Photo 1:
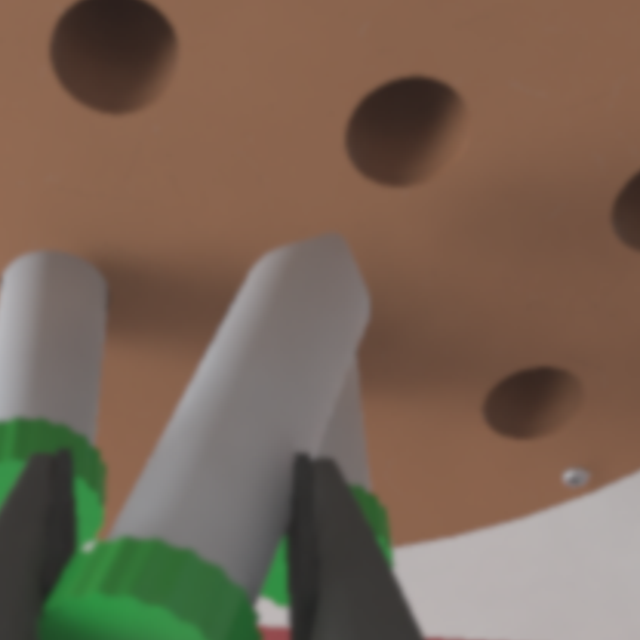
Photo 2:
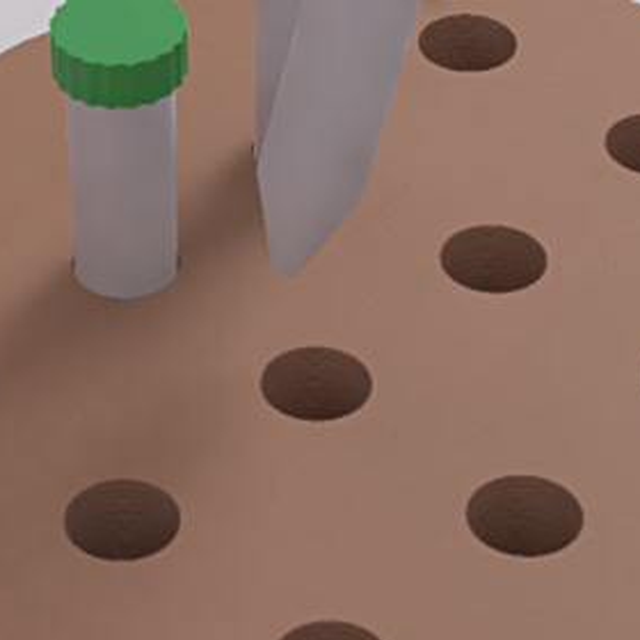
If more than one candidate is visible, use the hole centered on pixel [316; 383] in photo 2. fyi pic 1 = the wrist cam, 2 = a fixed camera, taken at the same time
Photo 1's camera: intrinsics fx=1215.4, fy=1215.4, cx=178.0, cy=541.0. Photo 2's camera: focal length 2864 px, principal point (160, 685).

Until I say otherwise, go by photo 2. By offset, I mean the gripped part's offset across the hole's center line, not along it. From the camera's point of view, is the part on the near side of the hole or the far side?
The far side.
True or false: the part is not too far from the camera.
False
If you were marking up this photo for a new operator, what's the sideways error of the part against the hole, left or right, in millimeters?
Left, 5.8 mm
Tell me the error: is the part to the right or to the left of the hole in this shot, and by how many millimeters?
To the left, 5.8 millimeters
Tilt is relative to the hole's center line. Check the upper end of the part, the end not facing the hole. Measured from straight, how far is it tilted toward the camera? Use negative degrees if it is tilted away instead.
-13.0°
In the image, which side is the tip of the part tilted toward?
Left
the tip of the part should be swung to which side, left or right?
right
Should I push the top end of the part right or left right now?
Left
